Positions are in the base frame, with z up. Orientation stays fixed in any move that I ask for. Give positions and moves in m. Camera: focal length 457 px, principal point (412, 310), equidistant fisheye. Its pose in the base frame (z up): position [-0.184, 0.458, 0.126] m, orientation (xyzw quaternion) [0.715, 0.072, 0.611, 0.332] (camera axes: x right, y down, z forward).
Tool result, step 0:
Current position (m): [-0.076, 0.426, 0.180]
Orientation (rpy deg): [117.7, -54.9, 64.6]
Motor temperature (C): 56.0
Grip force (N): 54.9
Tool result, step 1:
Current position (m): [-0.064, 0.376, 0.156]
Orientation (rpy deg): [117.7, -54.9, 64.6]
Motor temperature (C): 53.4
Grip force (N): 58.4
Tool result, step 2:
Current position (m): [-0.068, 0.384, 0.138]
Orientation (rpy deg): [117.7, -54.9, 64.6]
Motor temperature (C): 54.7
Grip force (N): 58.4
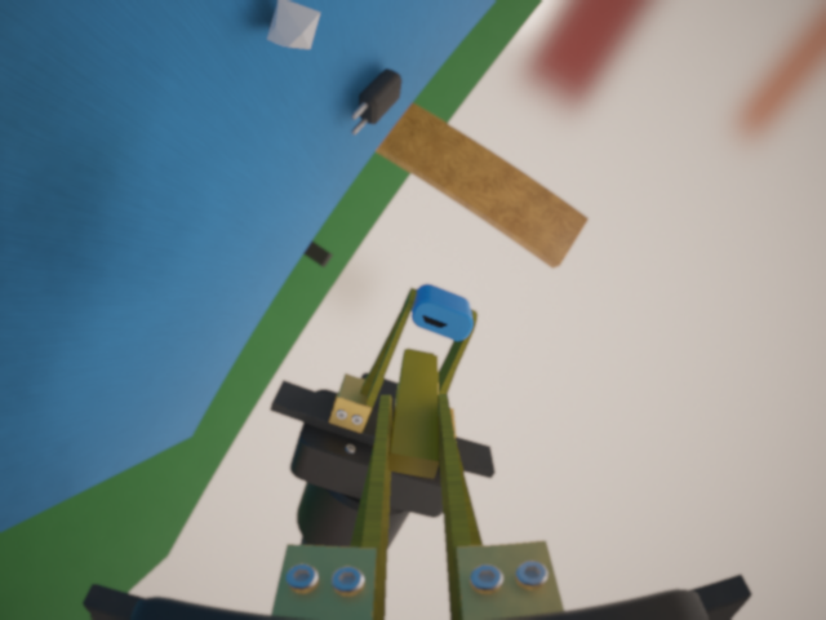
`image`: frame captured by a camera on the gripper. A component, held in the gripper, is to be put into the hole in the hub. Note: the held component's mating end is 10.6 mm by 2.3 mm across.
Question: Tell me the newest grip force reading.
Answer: 58.4 N
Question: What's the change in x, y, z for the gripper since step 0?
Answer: [0.008, -0.042, -0.042]
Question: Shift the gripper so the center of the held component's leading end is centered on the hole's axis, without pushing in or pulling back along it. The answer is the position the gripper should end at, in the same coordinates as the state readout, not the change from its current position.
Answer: [-0.067, 0.385, 0.143]
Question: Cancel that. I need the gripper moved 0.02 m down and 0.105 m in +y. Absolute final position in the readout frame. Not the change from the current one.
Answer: [-0.068, 0.489, 0.118]
